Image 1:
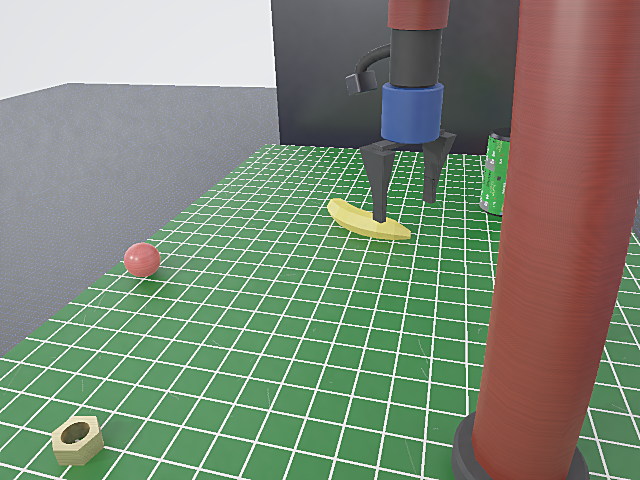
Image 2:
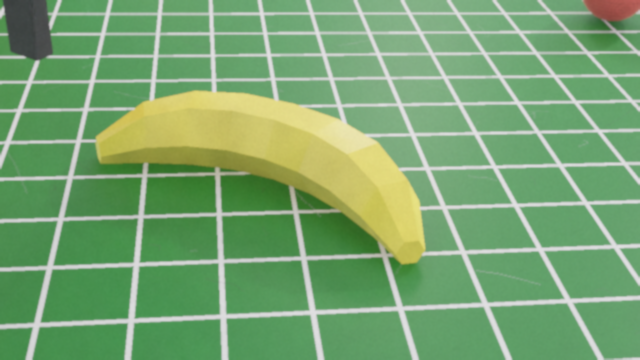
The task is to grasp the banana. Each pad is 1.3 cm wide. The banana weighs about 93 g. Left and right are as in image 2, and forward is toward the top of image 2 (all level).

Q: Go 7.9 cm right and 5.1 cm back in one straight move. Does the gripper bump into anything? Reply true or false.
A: false
